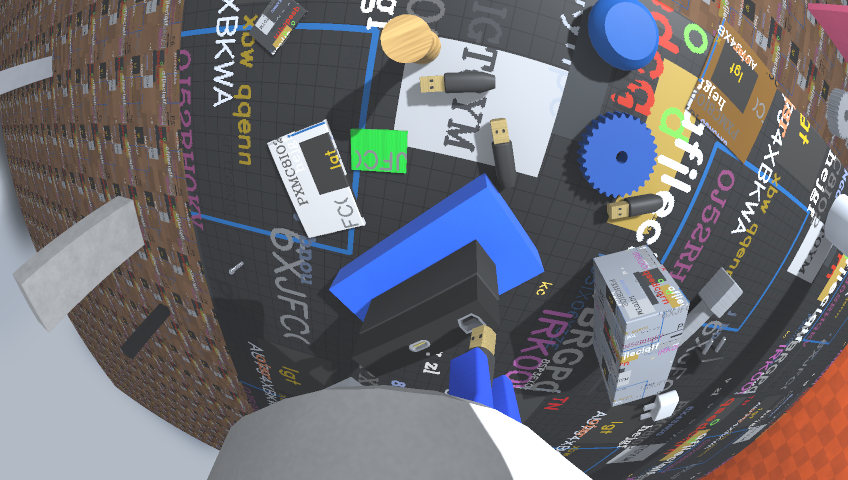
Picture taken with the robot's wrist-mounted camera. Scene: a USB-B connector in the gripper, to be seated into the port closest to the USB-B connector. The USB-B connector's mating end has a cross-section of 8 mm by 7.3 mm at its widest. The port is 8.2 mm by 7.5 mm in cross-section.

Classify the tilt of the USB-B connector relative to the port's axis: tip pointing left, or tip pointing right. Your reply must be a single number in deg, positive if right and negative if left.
7
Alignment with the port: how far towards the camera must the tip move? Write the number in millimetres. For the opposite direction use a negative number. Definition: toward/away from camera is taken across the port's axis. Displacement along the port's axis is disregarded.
-3.8
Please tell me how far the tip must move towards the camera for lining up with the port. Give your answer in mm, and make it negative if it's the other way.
-3.8
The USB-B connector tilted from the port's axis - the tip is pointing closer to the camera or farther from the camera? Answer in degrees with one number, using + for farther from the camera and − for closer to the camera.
-5
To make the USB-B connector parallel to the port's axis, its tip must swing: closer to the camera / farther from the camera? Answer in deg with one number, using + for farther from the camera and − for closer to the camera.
5
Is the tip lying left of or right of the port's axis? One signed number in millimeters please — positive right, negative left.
5.3
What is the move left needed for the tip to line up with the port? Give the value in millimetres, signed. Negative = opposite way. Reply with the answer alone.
5.3
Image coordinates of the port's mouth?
(470, 323)
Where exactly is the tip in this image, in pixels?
(483, 331)
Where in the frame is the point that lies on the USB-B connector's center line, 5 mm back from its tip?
(481, 341)
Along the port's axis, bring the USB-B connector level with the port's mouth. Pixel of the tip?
(482, 316)
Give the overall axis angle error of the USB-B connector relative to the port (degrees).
8°
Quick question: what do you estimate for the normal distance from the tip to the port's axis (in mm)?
6.5 mm
